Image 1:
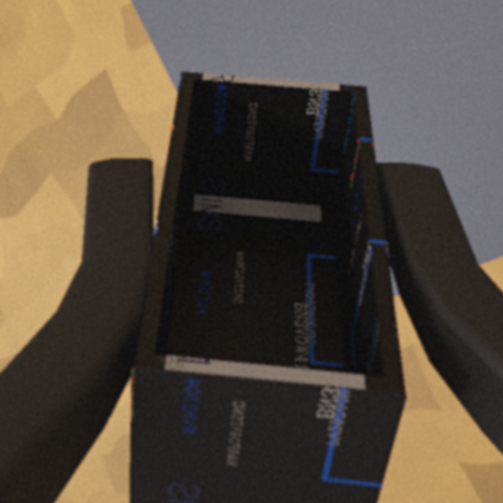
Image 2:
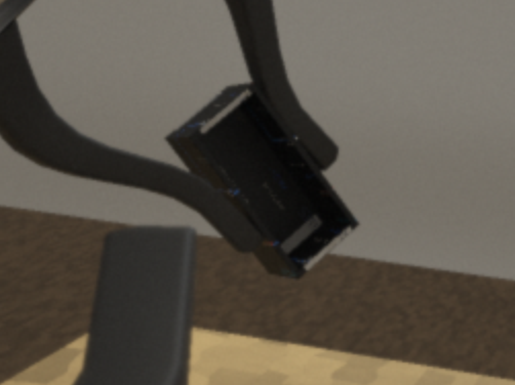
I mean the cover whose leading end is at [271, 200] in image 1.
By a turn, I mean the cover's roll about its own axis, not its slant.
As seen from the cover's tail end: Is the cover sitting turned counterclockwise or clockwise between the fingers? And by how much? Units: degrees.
Counterclockwise, 7°
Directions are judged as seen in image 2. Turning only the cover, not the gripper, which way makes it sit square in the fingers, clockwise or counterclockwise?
Counterclockwise
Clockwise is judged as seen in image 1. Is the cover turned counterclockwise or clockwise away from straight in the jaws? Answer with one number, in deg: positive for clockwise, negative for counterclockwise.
+7
